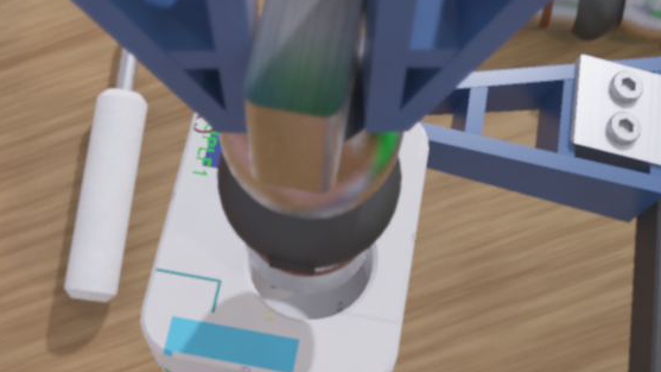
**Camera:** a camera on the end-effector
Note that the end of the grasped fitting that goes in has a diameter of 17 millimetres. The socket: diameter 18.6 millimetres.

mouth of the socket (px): [310, 256]
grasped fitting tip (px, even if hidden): [307, 234]
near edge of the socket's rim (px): [311, 318]
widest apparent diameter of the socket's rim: 126 px
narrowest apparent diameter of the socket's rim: 119 px
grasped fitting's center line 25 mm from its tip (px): [309, 169]
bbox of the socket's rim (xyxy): [247, 198, 373, 318]
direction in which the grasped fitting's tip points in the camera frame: [-0.01, 0.41, 0.91]
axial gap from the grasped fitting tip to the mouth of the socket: 14.2 mm
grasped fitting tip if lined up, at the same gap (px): [309, 220]
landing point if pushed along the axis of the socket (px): [308, 269]
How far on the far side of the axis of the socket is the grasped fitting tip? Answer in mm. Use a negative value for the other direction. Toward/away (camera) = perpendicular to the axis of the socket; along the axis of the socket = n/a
-1.9
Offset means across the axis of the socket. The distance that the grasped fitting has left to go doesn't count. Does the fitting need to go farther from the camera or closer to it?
Farther from the camera, by 1.9 mm.
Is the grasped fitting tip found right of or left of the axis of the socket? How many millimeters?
0.4 mm left
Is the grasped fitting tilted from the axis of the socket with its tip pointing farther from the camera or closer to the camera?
farther
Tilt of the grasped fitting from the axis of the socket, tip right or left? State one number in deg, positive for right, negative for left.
-1
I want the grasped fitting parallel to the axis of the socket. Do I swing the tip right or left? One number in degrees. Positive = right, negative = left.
+1
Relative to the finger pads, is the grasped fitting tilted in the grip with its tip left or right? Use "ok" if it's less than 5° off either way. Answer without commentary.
ok
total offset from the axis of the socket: 1.9 mm
